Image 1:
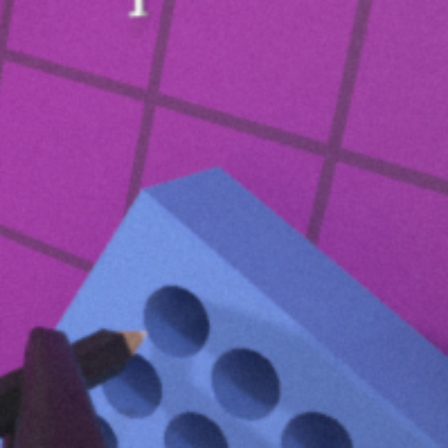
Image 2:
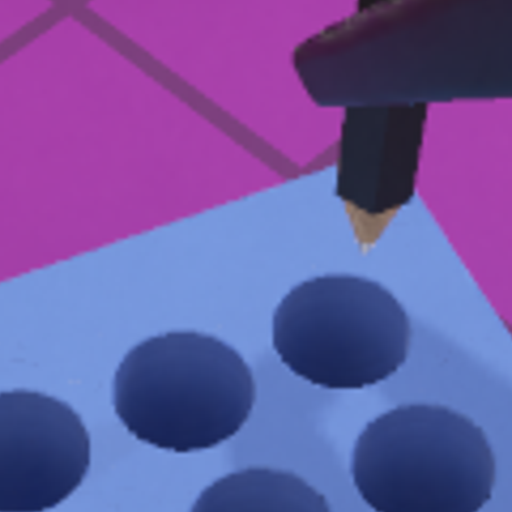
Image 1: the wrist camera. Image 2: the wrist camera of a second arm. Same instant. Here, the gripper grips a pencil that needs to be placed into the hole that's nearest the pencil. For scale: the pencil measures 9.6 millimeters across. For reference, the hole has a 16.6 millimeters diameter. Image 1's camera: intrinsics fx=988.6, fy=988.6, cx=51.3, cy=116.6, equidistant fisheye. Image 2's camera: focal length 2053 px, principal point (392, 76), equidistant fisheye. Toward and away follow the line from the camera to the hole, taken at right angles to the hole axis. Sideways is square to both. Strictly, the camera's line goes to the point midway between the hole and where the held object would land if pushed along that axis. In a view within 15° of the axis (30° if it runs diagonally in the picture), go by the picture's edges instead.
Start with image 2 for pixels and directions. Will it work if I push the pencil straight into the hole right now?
Yes. It's lined up and straight, so slide it straight in.
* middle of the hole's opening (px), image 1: (175, 322)
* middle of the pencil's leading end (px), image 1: (145, 333)
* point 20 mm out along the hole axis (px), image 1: (127, 348)
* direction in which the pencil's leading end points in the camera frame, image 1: [0.58, -0.09, 0.81]
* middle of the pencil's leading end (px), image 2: (364, 250)
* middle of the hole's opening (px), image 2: (341, 329)
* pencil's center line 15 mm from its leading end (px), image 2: (376, 168)
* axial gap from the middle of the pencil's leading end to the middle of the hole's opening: 14 mm
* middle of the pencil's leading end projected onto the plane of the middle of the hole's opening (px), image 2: (354, 322)
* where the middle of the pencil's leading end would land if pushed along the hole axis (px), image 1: (178, 315)
